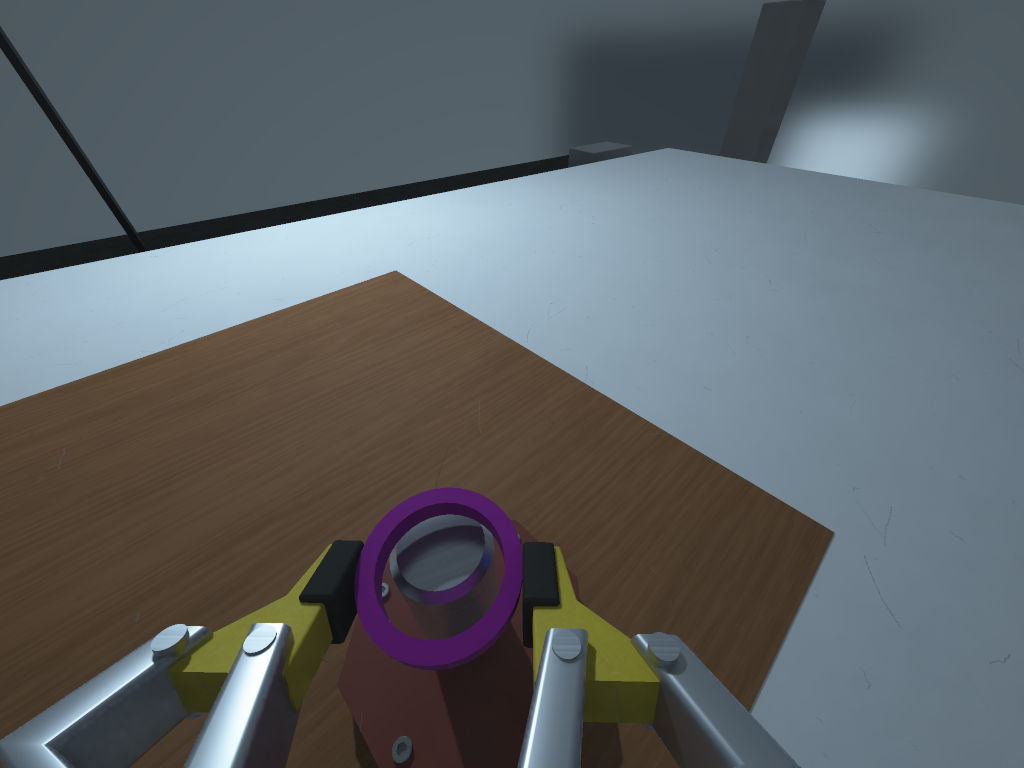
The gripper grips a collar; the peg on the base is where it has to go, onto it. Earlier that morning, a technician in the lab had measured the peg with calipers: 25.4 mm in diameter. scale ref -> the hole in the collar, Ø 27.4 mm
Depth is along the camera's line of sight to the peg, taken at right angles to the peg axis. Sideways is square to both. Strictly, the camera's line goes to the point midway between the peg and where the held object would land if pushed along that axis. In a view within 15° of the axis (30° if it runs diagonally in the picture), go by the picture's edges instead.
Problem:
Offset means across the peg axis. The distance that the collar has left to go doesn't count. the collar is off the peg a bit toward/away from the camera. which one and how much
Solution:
toward, 7.9 mm

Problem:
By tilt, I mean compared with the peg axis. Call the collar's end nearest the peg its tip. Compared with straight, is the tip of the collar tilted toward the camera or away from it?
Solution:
The tip is tilted 6.2° away from the camera.

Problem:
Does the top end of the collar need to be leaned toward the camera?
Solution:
No
